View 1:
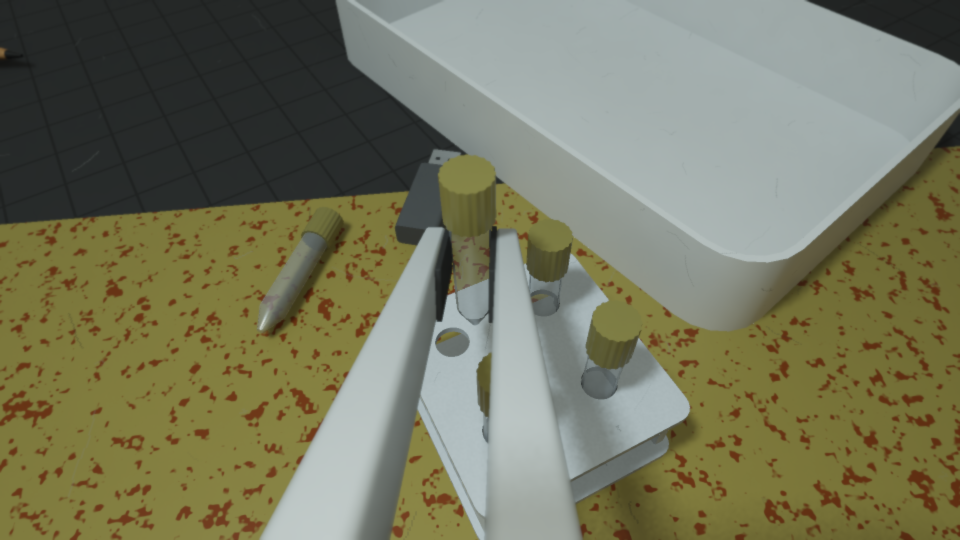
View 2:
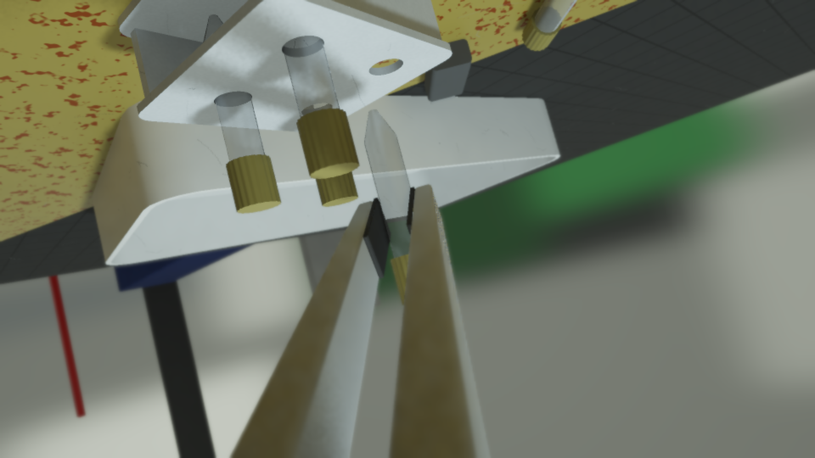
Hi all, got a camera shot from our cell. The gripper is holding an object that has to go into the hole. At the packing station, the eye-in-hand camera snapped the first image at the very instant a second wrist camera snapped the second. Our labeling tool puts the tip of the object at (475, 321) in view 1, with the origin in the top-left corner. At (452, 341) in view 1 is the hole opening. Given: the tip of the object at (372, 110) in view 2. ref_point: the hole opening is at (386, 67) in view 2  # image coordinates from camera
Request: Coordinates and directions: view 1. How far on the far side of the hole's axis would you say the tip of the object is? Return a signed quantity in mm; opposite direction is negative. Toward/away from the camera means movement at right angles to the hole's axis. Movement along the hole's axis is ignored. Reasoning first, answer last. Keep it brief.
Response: View 1: leading end at (475, 321), hole at (452, 341)
View 2: leading end at (372, 110), hole at (386, 67)
Let g be the gap along the axis, d the offset away from view 1's camera, and s the offset to the right in view 1
s ≈ 6.8 mm
In view 1 it looks 4.7 mm out along the axis: 0.53 g + 0.85 d - 0.03 s = 4.7
In view 2 it looks 10.3 mm out along the axis: 0.92 g + 0.37 d + 0.09 s = 10.3
Solving: g = 11.0 mm, d = -1.1 mm
Final answer: -1.1

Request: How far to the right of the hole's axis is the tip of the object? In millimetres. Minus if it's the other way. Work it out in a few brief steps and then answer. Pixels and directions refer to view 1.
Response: Leading end at (475, 321), hole at (452, 341)
Gap along the axis ≈ 10.8 mm
Pushed straight in, it lands at (476, 342)
Its miss has a component of 23.5 px right
Scale that way ≈ 3.48 px/mm
Offset = 23.5 / 3.48 = 6.8 mm
Final answer: 6.8

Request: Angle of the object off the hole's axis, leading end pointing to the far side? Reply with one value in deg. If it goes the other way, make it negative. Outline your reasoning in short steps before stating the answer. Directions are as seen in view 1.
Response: If it were straight, the object would be seen about 34° from end-on
It's seen about 33° from end-on
Its tail end leans 34 - 33 = 1° to the near side, so its leading end points to the far side
Final answer: 1
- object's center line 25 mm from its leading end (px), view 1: (472, 264)
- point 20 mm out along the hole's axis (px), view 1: (448, 301)
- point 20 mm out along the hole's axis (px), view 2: (404, 134)
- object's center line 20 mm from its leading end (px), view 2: (390, 178)
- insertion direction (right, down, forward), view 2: [-0.25, -0.96, 0.08]
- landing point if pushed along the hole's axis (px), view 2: (363, 74)
